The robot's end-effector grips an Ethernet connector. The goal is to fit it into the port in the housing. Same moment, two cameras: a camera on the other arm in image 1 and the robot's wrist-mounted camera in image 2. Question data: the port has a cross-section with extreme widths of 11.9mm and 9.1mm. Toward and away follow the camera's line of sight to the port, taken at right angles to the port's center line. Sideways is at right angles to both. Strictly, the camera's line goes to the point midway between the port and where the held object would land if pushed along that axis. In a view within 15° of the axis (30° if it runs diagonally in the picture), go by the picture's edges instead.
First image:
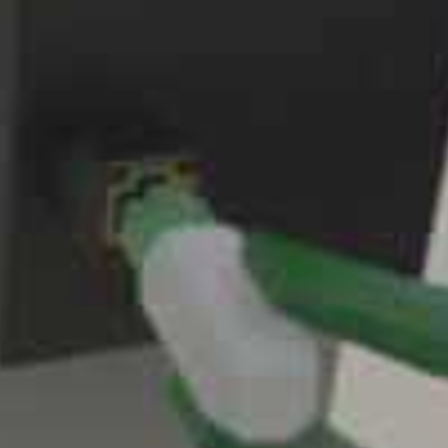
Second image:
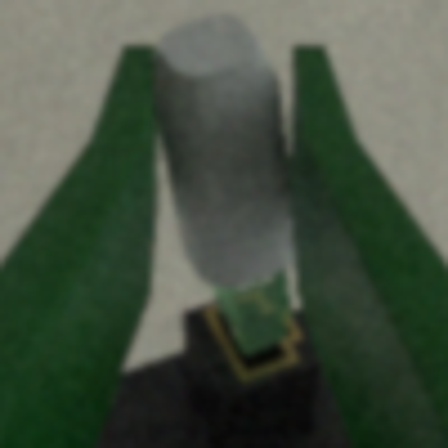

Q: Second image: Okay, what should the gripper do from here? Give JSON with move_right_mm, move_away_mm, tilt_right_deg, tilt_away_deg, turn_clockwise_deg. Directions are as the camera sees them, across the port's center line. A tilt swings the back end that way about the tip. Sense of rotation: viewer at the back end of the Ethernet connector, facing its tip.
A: {"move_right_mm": 0.0, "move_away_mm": 0.0, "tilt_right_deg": 7, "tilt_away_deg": -5, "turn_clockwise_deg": -2}
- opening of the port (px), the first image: [149, 209]
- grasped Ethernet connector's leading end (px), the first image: [159, 219]
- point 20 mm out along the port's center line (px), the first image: [209, 266]
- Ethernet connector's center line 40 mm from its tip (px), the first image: [251, 366]
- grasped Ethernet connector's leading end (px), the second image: [250, 320]
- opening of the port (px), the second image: [250, 334]
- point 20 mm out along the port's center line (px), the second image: [252, 245]
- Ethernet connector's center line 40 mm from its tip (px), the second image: [217, 104]
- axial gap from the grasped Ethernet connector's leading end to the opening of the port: 0.003 m
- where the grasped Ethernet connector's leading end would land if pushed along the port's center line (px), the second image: [250, 334]
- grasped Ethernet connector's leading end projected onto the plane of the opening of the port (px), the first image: [149, 209]
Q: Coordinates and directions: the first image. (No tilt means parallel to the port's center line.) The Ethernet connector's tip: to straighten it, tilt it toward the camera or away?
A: Toward, by 2°.
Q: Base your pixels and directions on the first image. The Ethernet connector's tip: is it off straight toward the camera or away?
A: Away, by 2°.
